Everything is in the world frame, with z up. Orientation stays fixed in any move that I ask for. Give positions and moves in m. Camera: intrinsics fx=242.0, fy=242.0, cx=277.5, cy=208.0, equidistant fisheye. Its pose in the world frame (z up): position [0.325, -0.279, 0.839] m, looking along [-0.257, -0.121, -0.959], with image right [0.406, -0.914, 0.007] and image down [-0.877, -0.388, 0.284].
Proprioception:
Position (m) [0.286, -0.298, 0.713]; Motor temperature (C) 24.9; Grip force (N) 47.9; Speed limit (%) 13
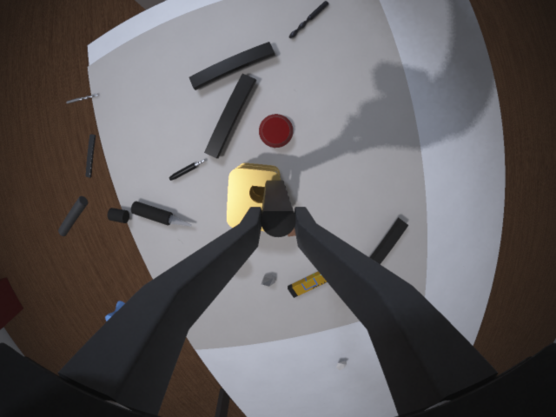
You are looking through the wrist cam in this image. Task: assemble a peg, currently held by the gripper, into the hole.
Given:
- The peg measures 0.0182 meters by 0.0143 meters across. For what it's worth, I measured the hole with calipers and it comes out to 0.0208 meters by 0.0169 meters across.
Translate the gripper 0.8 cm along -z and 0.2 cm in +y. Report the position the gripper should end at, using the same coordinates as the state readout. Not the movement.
[0.286, -0.296, 0.705]
